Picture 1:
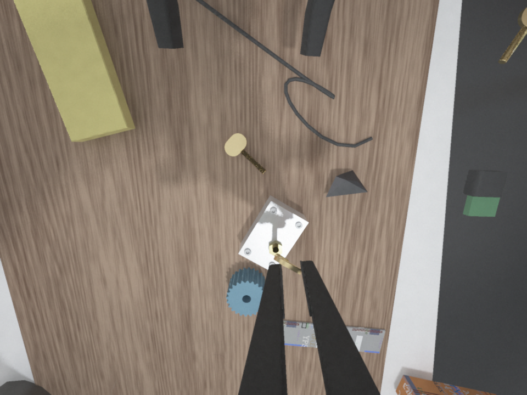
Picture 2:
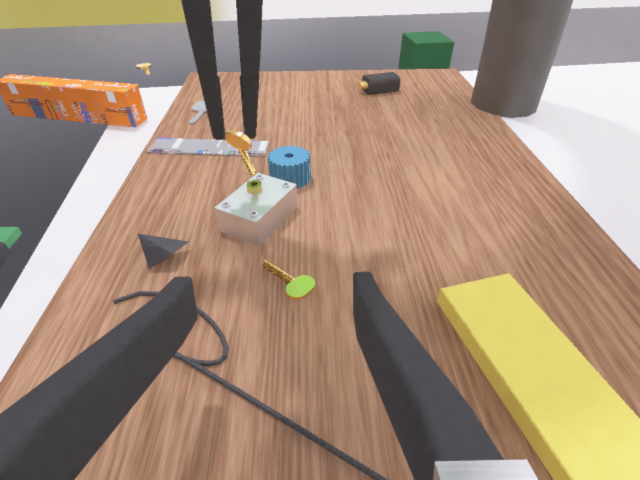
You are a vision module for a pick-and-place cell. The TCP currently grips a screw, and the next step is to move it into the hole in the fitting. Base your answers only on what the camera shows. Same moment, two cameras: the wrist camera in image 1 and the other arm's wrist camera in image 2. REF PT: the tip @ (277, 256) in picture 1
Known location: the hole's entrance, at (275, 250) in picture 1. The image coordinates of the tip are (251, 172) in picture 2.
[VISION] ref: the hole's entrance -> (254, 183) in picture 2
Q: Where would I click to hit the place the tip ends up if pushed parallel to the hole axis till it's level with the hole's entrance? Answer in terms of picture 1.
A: (276, 251)
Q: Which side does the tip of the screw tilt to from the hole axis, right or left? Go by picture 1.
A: left
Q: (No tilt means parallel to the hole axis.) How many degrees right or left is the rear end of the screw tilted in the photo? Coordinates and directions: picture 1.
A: 11° right.
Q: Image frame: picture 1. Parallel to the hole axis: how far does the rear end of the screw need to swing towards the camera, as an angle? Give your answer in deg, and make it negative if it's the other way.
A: -17
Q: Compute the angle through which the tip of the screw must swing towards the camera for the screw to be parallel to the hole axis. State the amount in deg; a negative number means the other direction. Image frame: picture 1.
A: 17
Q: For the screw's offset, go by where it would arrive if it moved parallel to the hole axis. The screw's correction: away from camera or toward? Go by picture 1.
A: Toward the camera.
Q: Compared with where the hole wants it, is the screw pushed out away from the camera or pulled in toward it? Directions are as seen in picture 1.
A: Pushed out
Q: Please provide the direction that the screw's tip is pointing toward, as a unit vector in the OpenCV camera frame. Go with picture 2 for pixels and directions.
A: [0.13, 0.51, 0.85]
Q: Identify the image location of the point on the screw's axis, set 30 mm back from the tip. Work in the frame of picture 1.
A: (287, 264)
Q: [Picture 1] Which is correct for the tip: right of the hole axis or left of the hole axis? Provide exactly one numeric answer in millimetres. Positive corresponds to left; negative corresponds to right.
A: -1
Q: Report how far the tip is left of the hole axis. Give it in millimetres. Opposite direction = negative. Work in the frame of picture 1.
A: -1
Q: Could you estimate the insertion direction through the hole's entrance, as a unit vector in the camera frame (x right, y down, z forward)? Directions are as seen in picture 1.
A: [0.00, -0.23, 0.97]
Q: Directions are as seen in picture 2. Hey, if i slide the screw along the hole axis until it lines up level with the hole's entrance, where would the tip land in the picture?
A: (253, 182)
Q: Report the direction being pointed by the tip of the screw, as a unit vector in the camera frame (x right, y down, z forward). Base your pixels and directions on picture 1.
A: [-0.15, 0.09, 0.99]
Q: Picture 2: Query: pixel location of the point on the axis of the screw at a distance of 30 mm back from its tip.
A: (238, 142)
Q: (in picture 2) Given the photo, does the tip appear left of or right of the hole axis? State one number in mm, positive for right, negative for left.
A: 0
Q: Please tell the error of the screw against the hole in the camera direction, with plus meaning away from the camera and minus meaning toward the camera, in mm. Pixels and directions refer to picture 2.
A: +2 mm
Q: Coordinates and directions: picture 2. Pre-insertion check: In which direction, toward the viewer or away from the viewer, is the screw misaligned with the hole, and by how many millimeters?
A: Away from the viewer, 2 mm
